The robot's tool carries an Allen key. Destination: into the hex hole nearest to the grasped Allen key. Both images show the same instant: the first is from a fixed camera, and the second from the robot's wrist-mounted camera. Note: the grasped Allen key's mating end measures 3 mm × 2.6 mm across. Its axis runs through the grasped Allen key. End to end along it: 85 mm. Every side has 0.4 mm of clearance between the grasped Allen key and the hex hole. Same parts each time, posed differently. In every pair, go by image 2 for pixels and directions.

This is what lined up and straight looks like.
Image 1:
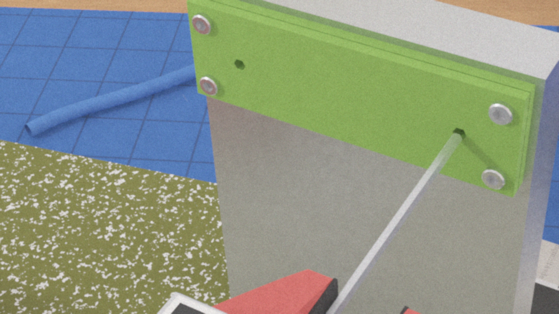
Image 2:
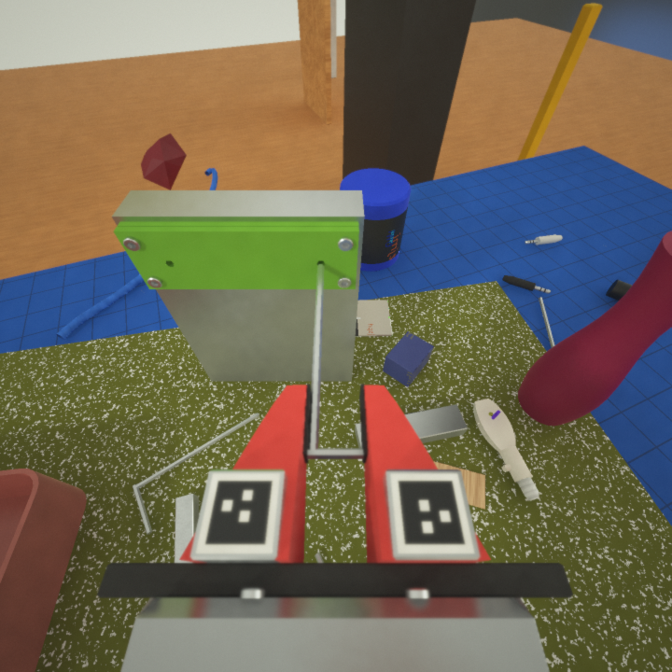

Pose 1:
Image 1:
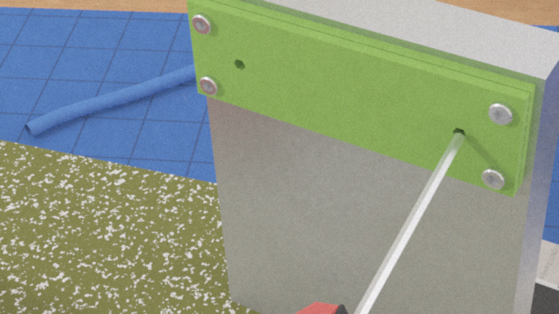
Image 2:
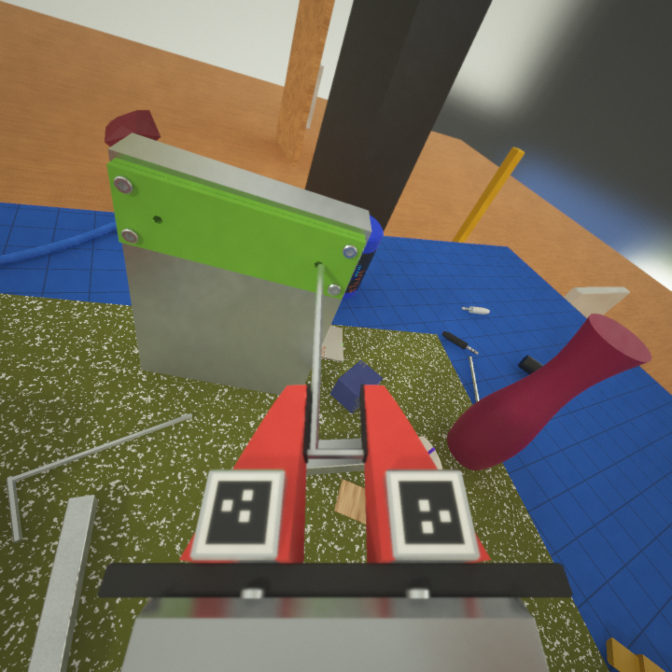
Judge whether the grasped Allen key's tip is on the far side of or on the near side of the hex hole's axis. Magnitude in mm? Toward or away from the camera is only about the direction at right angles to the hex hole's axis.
0.8 mm to the near side
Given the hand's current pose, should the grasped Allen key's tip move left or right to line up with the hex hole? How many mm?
1.1 mm left
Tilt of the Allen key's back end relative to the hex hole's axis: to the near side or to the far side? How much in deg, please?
7 degrees to the far side
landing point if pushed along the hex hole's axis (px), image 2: [321, 263]

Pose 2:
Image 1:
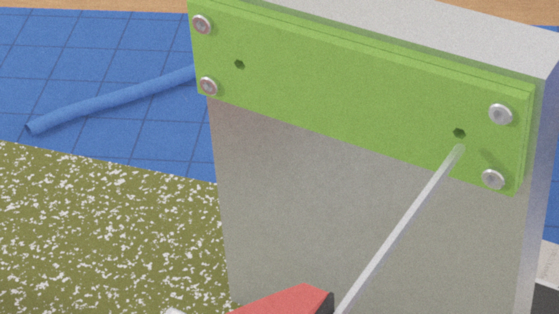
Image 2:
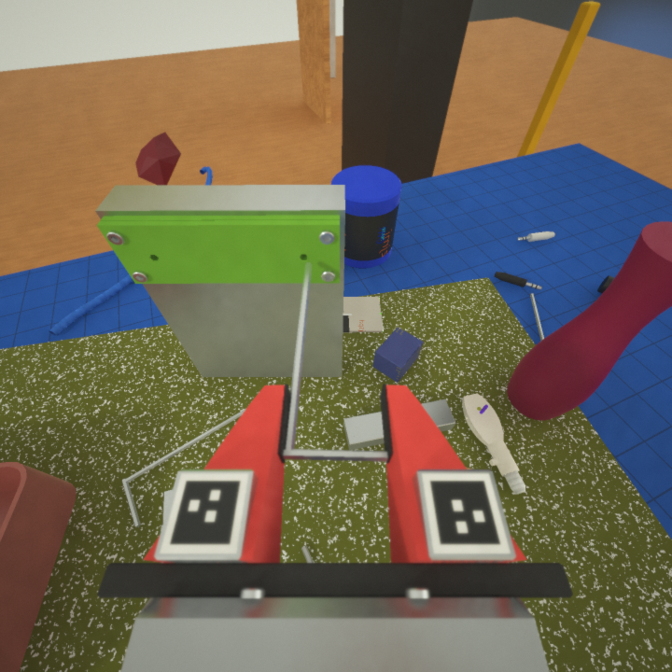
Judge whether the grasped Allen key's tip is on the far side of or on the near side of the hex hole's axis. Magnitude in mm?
0.4 mm to the near side
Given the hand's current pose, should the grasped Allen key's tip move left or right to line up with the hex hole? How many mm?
2.4 mm left
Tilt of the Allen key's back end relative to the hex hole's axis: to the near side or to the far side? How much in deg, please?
1 degree to the far side
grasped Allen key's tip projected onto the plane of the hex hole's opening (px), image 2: [309, 257]
